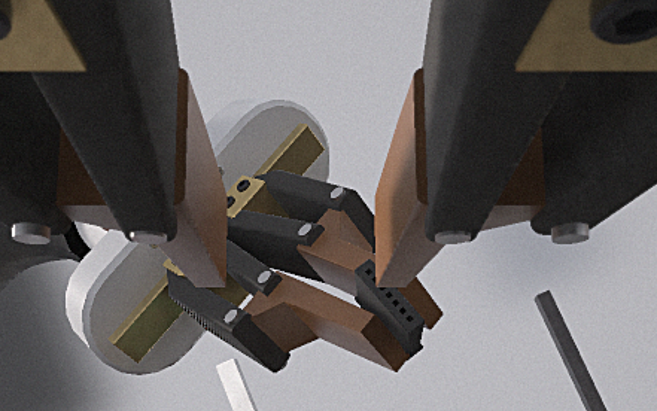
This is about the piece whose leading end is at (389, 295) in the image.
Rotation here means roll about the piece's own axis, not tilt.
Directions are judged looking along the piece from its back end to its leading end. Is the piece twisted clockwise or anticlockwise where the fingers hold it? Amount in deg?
anticlockwise, 13°
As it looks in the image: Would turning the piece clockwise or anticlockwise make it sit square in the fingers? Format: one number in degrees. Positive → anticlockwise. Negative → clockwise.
+13
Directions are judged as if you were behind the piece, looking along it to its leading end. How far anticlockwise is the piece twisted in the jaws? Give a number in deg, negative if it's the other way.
+13
